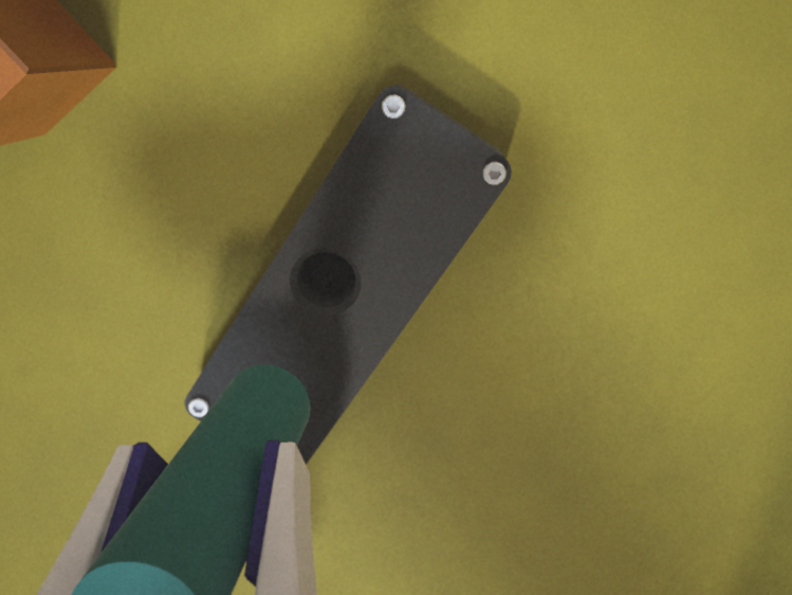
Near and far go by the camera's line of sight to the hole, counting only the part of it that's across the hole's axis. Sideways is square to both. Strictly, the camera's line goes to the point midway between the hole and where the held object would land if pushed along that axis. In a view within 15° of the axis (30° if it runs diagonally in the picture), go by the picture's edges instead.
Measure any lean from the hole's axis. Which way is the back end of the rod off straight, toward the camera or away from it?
Toward the camera, by 2°.
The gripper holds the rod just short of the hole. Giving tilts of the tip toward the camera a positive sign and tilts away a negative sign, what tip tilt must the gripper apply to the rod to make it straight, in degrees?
+2°
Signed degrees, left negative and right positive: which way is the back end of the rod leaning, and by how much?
-5°
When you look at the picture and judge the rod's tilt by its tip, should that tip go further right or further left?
The tip should go further left.
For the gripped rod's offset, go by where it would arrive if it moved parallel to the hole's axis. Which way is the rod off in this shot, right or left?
It's off to the left.
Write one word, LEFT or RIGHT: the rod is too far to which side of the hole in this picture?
LEFT
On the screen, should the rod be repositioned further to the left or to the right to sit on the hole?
It should be repositioned further to the right.
